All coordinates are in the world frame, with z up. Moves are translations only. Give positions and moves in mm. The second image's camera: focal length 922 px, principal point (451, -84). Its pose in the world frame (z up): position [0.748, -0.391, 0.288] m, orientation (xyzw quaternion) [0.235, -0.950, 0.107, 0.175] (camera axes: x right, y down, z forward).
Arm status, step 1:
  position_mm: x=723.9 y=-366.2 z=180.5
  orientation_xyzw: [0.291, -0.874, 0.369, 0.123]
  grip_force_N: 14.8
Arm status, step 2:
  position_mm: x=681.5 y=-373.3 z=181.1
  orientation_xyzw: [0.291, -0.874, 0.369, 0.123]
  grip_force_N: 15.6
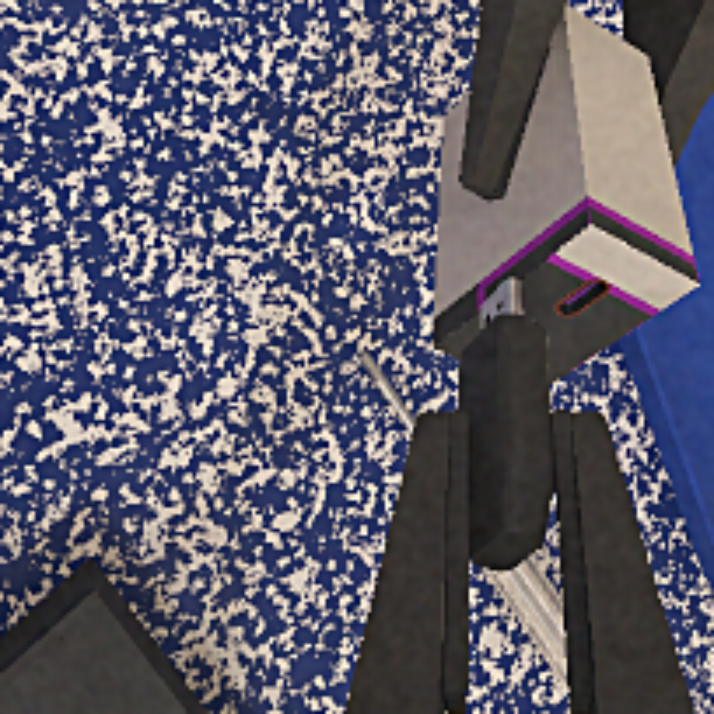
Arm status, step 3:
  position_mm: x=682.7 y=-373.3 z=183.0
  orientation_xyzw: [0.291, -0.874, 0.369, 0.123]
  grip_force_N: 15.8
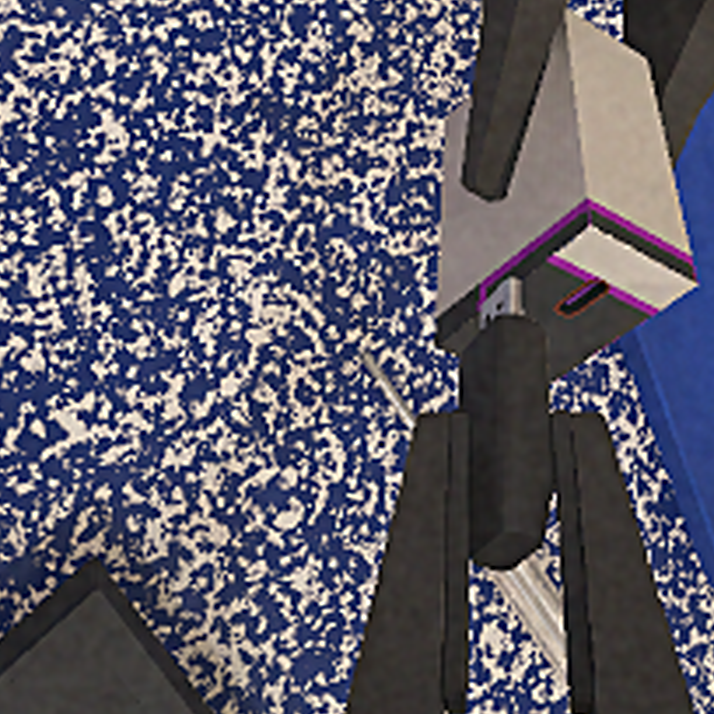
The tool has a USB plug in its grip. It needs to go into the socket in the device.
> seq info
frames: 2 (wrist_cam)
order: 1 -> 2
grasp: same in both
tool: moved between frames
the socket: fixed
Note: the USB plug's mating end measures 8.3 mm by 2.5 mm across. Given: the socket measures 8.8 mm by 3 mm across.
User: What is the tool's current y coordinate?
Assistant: -373.3 mm
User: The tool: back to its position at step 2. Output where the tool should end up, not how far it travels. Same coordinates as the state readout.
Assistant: x=681.5 y=-373.3 z=181.1
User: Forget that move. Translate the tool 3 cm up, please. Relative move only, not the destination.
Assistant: x=0.0 y=0.0 z=30.0
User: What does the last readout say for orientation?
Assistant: [0.291, -0.874, 0.369, 0.123]
